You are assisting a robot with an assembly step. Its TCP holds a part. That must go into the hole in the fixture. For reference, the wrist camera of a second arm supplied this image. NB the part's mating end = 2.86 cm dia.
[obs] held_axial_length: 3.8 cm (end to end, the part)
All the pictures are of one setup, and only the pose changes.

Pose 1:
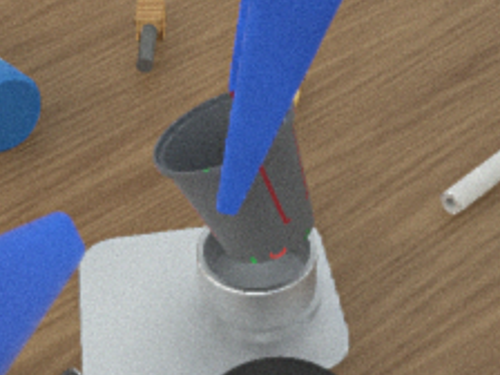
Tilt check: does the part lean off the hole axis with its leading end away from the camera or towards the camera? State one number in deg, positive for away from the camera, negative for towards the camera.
-10
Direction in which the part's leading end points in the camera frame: [0.37, 0.74, 0.56]

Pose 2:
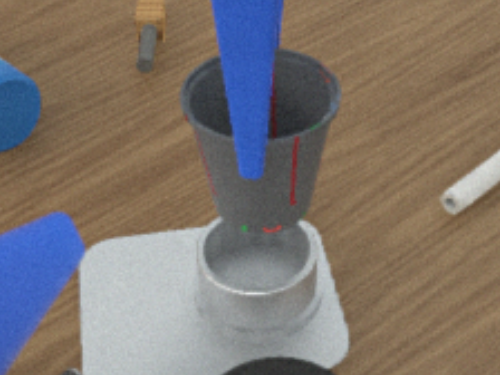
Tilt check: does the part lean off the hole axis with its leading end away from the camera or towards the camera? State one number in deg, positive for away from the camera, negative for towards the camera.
0
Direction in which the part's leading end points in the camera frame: [0.03, 0.69, 0.73]

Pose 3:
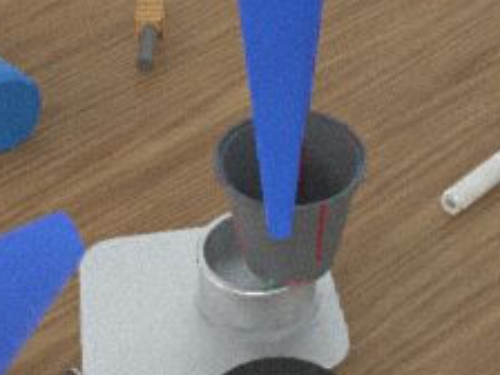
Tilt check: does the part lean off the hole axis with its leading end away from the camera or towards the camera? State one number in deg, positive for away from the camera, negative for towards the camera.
0
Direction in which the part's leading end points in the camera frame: [0.04, 0.68, 0.73]
